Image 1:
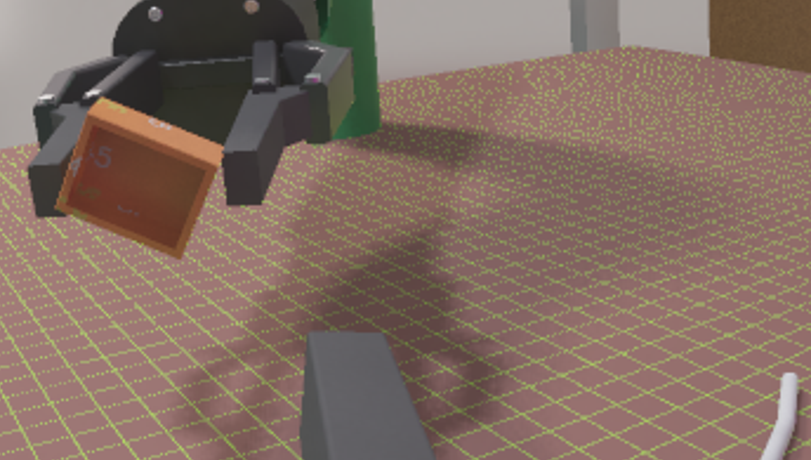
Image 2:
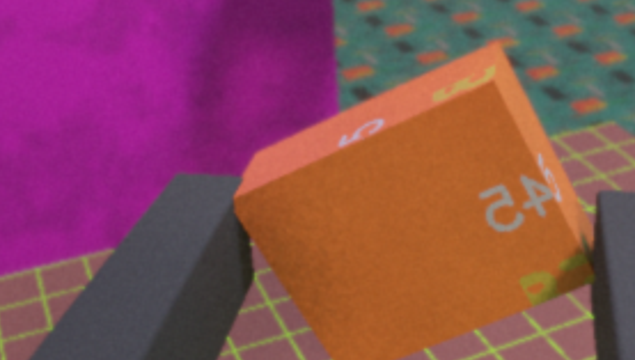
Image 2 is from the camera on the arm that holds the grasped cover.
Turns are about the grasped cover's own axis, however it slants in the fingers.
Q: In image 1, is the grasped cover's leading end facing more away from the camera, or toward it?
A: toward
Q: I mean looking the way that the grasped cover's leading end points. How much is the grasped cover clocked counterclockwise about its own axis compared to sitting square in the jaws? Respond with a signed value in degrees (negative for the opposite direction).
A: 27
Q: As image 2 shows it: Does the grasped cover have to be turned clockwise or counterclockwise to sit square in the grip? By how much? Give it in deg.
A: clockwise, 27°
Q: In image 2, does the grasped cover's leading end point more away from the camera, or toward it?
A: away
